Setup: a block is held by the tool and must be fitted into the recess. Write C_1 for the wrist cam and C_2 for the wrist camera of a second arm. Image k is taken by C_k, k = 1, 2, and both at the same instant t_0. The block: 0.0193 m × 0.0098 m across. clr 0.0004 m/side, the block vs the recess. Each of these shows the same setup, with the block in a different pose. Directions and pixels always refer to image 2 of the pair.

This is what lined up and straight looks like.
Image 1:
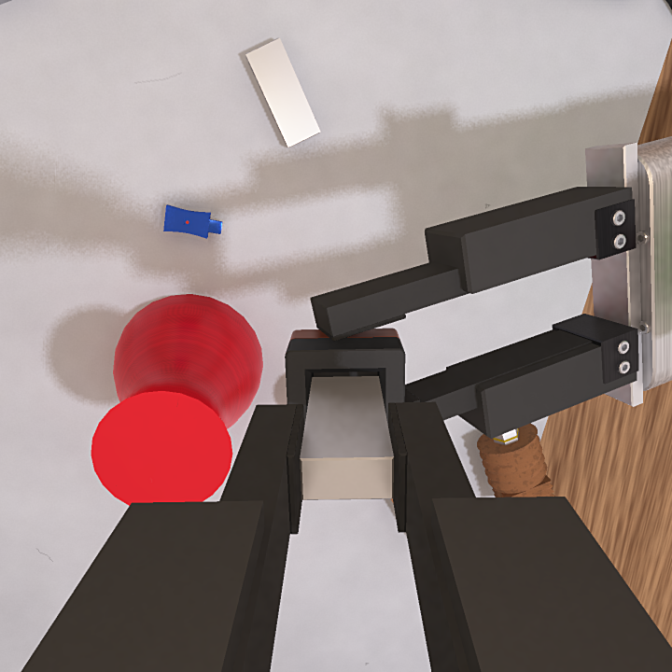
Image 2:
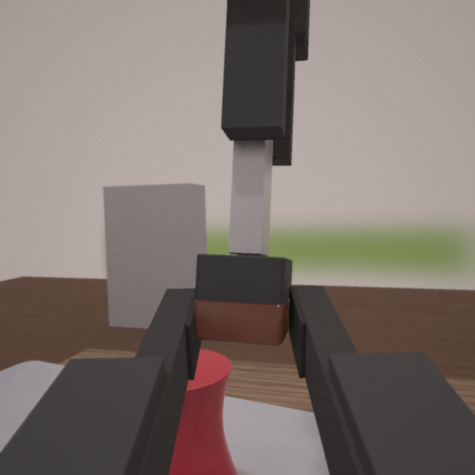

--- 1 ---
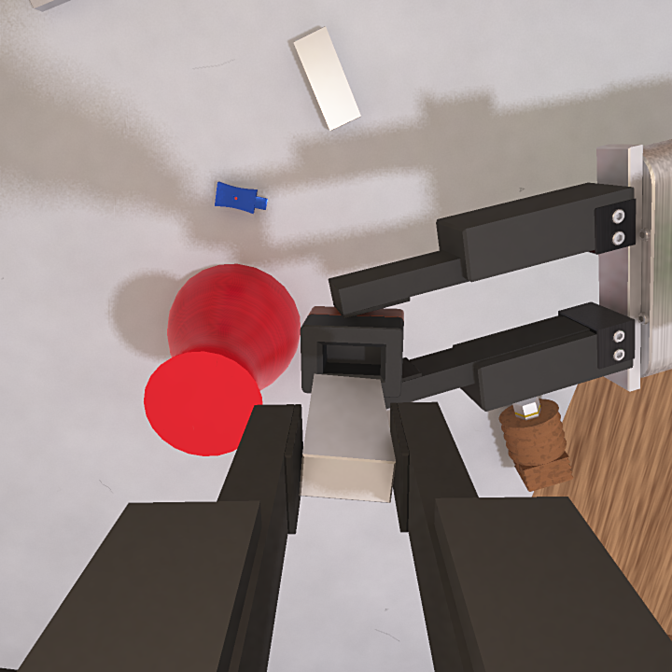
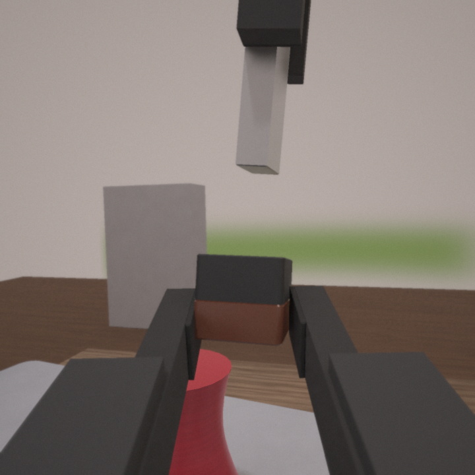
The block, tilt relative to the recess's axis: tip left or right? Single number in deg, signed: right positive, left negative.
-2

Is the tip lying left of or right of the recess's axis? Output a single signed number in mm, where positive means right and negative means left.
+1.6

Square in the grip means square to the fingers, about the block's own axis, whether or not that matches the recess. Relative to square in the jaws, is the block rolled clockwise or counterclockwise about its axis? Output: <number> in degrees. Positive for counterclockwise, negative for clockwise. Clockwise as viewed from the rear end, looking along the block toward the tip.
-6

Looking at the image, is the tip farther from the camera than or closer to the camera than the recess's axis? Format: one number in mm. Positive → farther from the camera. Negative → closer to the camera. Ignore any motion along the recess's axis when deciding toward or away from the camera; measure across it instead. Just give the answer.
-1.4

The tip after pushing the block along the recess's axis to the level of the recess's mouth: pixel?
(254, 257)
